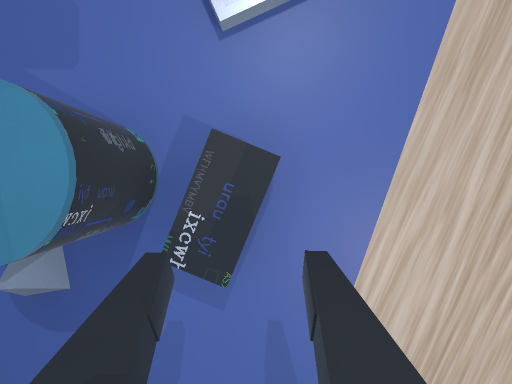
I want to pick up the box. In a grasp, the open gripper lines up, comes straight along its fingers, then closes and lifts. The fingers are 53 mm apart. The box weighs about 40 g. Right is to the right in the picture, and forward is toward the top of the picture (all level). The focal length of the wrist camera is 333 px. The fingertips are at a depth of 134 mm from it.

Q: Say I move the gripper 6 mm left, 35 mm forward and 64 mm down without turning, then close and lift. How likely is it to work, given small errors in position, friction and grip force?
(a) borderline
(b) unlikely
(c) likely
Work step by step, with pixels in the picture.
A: Open fingertips: (190, 178) and (280, 177)
Their height above the table: 39 mm
Way in: a finger hits the box at (186, 206).
Answer: b

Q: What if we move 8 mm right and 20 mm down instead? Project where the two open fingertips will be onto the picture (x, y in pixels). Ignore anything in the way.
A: (200, 254) and (316, 253)

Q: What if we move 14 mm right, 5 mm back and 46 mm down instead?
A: (221, 252) and (319, 251)

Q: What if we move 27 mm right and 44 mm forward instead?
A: (239, 155) and (373, 154)

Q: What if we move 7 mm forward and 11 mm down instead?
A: (177, 242) and (299, 240)
